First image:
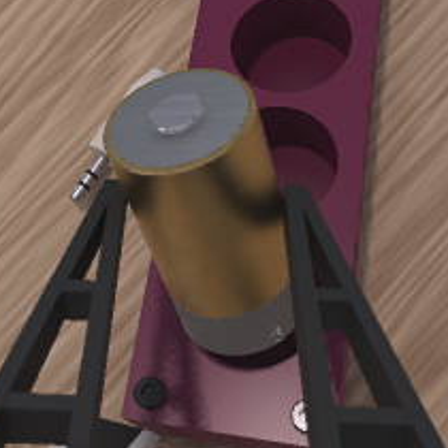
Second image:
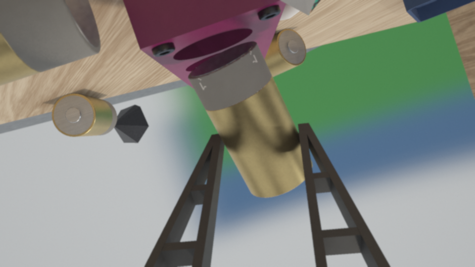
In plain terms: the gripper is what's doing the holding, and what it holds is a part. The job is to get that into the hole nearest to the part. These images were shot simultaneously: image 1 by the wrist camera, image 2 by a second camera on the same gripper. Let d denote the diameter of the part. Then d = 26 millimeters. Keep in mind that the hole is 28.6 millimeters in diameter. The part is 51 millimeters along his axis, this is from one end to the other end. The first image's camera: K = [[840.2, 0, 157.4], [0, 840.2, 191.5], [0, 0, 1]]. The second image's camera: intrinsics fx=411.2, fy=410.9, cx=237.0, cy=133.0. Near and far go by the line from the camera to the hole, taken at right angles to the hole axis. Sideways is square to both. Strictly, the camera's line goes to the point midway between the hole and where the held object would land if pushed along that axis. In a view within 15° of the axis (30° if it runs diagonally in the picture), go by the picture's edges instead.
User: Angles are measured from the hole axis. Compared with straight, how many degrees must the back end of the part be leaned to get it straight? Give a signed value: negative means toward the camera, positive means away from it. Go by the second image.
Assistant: -20.0°
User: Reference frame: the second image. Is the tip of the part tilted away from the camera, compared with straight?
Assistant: No
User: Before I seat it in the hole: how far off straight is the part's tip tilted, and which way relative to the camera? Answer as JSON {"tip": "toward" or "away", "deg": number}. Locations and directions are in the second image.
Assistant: {"tip": "toward", "deg": 20.0}
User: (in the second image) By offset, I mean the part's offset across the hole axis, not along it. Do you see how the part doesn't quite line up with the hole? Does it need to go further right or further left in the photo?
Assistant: It needs to go further left.
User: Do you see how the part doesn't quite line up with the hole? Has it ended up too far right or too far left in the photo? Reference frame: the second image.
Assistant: It's ended up too far right.
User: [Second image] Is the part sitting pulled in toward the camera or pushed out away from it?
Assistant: Pulled in toward the camera, 2.3 mm.
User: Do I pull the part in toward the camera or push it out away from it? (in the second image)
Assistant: Push it out away from the camera, 2.3 mm.
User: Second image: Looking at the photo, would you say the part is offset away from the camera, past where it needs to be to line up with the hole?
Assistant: No
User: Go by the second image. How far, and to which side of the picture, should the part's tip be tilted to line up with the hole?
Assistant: 7.9° to the right
